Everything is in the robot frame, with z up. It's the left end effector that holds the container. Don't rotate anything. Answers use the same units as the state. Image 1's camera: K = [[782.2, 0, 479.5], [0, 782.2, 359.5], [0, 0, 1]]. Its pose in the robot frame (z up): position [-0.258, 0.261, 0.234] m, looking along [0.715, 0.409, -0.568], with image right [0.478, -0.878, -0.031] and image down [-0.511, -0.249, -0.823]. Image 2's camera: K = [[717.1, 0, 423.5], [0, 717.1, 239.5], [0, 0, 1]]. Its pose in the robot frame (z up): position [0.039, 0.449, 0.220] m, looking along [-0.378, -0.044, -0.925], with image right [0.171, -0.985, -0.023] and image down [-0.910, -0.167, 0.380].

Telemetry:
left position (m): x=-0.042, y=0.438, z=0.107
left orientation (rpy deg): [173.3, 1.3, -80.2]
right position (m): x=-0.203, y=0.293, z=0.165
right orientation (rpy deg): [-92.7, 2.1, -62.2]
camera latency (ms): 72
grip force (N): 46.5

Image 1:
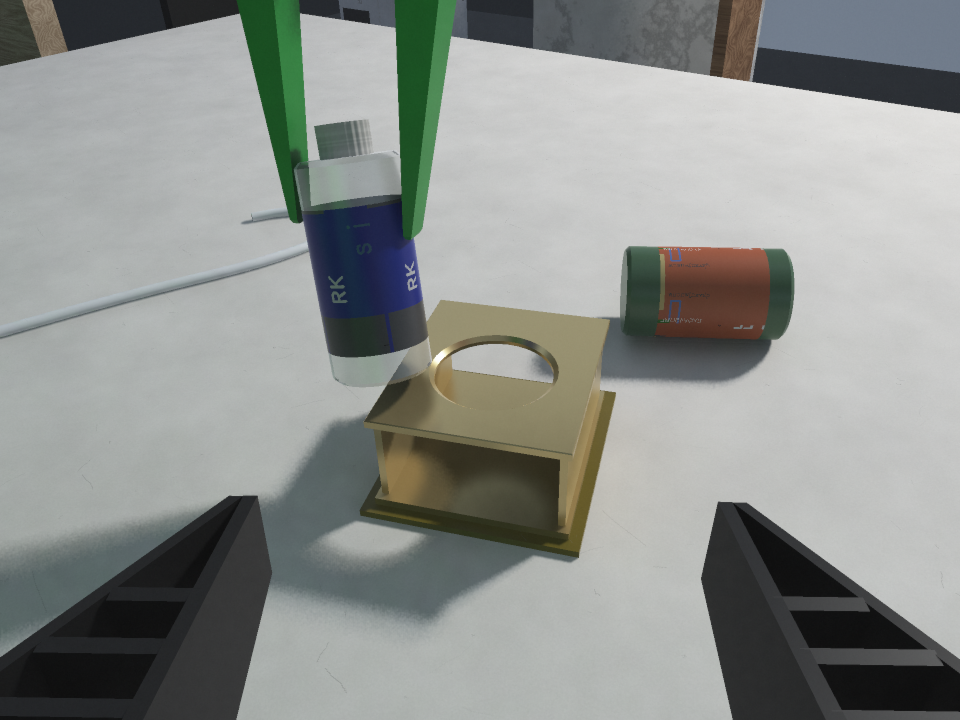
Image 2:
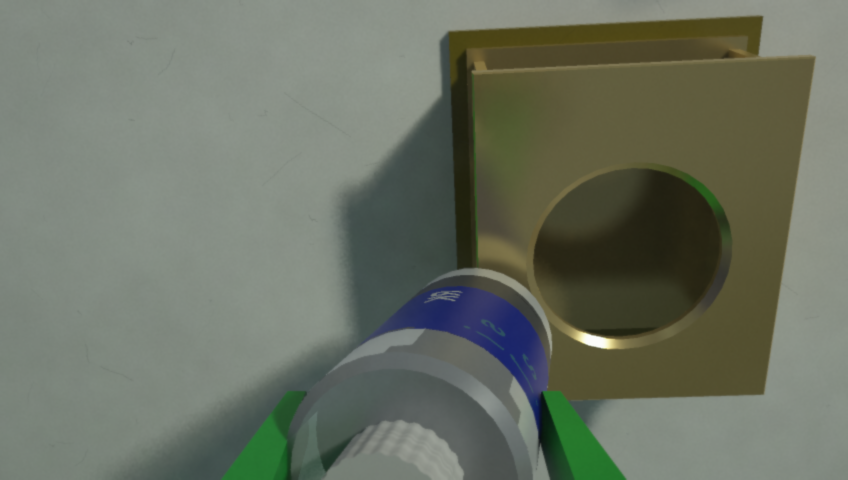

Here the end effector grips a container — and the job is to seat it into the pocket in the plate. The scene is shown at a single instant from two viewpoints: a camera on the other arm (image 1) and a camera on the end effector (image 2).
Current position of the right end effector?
x=-0.203, y=0.293, z=0.165
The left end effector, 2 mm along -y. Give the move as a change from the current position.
x=0.000, y=-0.002, z=0.000
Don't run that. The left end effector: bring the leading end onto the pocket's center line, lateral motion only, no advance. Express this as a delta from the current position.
x=0.028, y=-0.035, z=0.000
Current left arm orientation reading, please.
[173.3, 1.3, -80.2]
